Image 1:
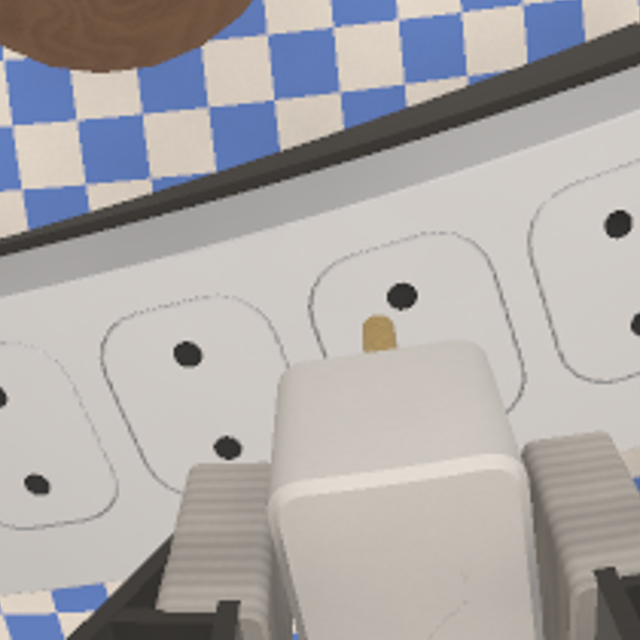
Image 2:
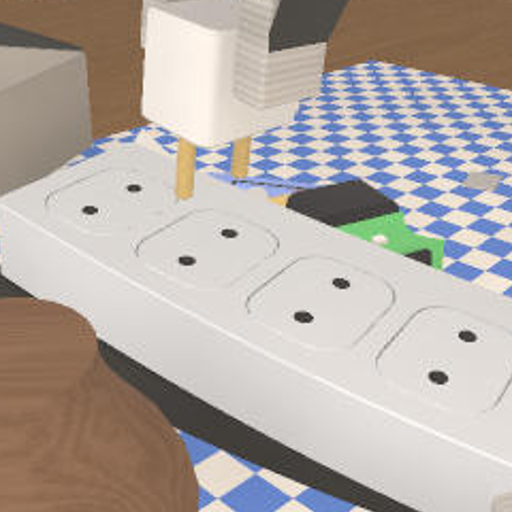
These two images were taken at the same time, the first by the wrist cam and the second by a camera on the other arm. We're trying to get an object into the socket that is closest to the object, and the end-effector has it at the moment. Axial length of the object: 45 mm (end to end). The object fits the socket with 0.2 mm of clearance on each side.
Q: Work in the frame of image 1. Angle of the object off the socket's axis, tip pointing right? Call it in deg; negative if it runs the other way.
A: -1
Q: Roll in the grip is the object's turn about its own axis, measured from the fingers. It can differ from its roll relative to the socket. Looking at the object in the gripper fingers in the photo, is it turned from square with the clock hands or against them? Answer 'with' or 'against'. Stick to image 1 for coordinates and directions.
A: against
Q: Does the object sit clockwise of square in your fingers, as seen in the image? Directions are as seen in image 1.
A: No
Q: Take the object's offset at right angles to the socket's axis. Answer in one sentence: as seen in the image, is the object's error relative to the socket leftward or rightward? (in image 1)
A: Its error is leftward.
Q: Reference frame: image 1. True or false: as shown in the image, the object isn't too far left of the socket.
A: False
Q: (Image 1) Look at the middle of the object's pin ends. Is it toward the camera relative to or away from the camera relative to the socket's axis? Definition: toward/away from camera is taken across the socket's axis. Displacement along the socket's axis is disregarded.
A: Toward
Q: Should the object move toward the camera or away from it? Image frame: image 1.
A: away
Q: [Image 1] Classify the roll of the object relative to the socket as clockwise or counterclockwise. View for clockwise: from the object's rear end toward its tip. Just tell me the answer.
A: Clockwise
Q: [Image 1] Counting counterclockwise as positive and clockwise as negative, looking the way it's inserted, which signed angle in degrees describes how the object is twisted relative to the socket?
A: -9°
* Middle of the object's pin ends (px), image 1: [387, 387]
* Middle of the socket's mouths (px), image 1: [419, 346]
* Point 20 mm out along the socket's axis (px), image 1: [430, 405]
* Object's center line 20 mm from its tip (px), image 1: [397, 464]
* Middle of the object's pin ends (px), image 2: [212, 185]
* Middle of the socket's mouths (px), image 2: [208, 246]
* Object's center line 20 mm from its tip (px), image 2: [218, 112]
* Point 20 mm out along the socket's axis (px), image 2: [214, 182]
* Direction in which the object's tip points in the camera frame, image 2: [-0.13, 0.93, 0.33]
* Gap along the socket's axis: 23.4 mm
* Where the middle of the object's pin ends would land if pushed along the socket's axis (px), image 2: [206, 263]
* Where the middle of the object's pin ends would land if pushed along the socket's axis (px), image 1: [380, 318]
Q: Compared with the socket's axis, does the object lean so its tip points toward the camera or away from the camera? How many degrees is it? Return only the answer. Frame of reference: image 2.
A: Toward, 1°
